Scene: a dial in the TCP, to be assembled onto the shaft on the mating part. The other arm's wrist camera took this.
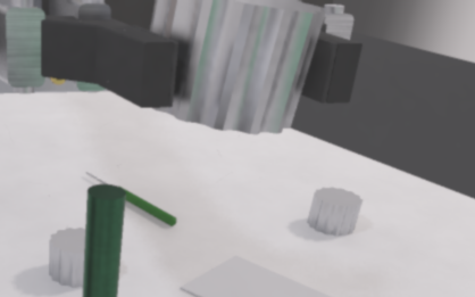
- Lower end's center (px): (213, 108)
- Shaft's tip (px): (106, 191)
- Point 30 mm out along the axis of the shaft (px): (116, 35)
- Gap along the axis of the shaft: 14.9 mm
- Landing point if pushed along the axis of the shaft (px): (203, 176)

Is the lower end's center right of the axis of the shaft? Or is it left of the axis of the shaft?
Right

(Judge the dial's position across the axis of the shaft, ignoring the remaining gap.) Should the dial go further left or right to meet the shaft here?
left

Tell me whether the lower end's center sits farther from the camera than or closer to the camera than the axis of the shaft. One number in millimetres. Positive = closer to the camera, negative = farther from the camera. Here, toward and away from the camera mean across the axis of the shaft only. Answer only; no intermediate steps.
-13.6

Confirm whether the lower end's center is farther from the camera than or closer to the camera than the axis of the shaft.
Farther

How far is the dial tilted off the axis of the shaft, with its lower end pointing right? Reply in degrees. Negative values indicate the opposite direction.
-6

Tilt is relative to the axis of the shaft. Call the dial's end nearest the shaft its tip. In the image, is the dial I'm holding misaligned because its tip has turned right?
No

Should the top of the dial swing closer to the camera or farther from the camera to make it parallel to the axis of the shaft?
Closer
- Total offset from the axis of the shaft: 24.4 mm
